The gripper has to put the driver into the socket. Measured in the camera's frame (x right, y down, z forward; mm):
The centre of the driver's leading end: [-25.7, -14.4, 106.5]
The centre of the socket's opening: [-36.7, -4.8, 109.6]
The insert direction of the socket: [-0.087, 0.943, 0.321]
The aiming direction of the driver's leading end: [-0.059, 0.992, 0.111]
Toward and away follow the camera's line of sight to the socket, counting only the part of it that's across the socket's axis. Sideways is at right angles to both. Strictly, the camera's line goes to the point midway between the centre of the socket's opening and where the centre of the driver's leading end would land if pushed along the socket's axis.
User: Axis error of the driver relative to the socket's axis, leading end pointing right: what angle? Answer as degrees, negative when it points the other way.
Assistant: -1.8
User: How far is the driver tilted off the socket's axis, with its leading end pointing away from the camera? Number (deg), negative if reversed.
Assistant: -12.3
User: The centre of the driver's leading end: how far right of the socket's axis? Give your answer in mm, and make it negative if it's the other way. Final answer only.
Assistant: 10
